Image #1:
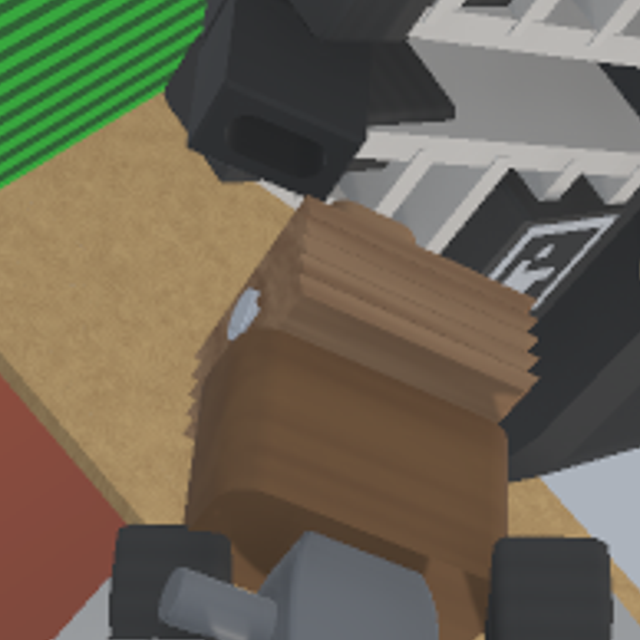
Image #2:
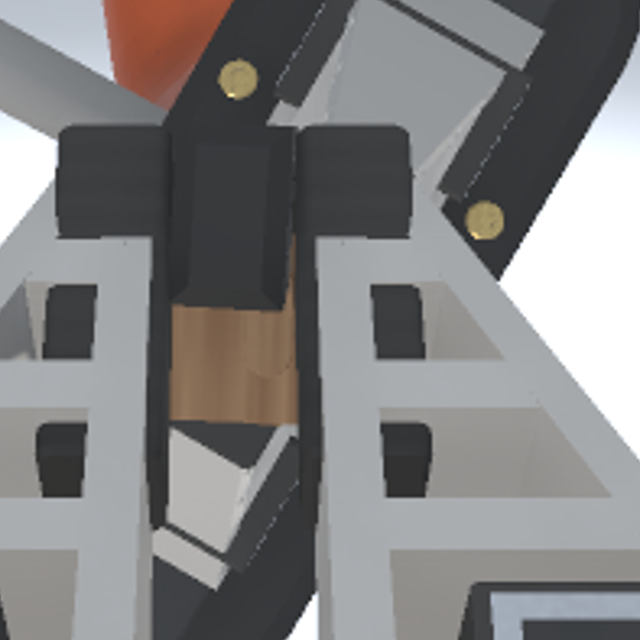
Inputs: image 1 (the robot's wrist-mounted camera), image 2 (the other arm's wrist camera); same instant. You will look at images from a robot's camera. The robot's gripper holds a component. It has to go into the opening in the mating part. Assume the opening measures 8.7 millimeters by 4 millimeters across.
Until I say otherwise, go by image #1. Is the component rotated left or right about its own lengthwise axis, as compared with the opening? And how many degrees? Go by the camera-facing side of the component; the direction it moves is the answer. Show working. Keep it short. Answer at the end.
Across its leading end, its midline runs from [326, 208] to [410, 246]
Matched to the opening, that would run from [326, 209] to [410, 245]
So it's rolled about 1° right
Final answer: right, 1°
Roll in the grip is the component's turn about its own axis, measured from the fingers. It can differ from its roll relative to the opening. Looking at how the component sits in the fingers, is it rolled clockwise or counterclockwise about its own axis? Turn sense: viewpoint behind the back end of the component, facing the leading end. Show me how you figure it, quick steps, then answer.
Across its leading end, its midline runs from [326, 208] to [410, 246]
Square in the fingers, that would run from [320, 225] to [416, 229]
So it's rolled about 28° clockwise
Final answer: clockwise
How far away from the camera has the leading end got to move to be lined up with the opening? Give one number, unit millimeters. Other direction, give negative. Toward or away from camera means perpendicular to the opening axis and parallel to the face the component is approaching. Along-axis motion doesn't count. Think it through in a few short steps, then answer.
Leading end at [368, 227], opening at [275, 147]
Gap along the axis ≈ 1.8 mm
Pushed straight in, it lands at [369, 213]
Its miss has a component of 59.2 px farther from the camera
Scale that way ≈ 9.66 px/mm
Offset = 59.2 / 9.66 = 6.1 mm
Final answer: -6.1
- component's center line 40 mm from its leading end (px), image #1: [342, 617]
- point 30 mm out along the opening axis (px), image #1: [249, 425]
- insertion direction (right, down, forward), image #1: [0.05, -0.78, 0.62]
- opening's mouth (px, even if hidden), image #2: [244, 203]
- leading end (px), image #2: [268, 326]
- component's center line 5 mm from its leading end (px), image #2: [270, 318]
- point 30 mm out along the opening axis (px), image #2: [258, 191]
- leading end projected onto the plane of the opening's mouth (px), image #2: [268, 328]
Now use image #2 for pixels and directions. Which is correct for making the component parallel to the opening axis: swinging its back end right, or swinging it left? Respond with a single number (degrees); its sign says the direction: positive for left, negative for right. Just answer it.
0
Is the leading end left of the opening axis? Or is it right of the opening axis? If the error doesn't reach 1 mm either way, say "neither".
right
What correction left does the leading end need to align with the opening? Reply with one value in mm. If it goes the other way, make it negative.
+1.8
